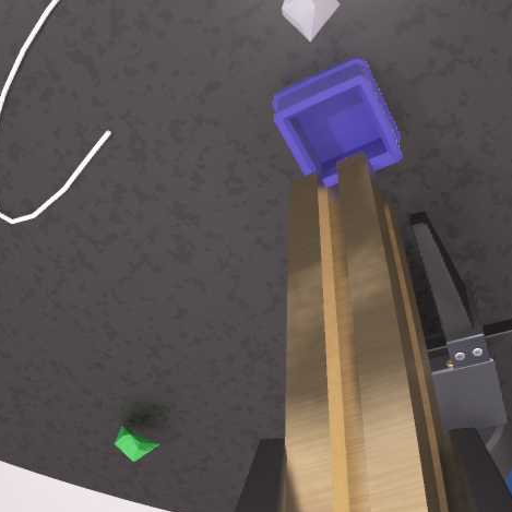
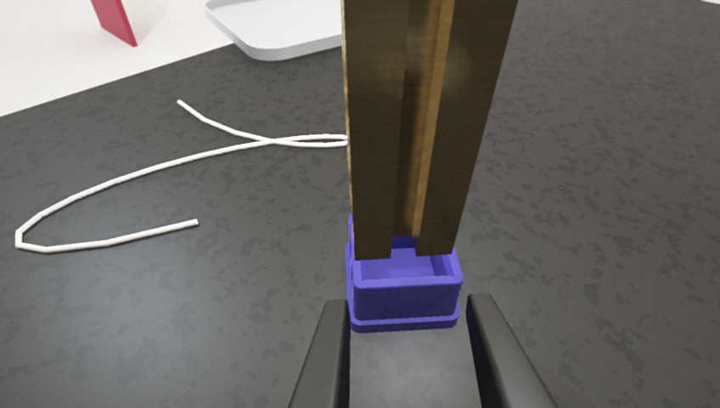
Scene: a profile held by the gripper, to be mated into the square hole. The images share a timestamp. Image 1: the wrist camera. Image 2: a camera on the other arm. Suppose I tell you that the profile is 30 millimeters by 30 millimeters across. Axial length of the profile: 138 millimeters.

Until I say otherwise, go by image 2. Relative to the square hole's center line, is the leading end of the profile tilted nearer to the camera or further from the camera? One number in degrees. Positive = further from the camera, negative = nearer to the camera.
+6.0

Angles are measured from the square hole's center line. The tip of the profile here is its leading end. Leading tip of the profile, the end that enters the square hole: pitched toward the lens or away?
Away

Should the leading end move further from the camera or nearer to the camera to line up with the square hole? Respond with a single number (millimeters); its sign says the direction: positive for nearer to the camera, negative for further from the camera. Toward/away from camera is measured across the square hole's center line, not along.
-14

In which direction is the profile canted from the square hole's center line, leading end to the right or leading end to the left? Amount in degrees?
left, 0.1°

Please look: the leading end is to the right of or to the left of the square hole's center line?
left

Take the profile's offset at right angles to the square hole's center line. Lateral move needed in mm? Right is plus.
3 mm

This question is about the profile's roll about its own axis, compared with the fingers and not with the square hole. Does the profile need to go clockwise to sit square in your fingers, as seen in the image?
Yes

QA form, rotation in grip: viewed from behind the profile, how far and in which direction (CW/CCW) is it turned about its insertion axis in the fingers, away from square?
22.6° CCW
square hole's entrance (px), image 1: (339, 137)
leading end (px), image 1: (343, 196)
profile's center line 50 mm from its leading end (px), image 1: (354, 285)
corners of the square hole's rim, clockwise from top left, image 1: (288, 121), (357, 90), (388, 153), (322, 181)
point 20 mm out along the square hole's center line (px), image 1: (341, 156)
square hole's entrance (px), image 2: (402, 243)
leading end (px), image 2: (397, 220)
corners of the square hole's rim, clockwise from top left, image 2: (361, 219), (432, 215), (448, 272), (366, 276)
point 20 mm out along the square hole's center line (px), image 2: (405, 206)
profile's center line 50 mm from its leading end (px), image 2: (407, 87)
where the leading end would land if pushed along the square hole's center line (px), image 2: (392, 270)
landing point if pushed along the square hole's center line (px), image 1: (341, 168)
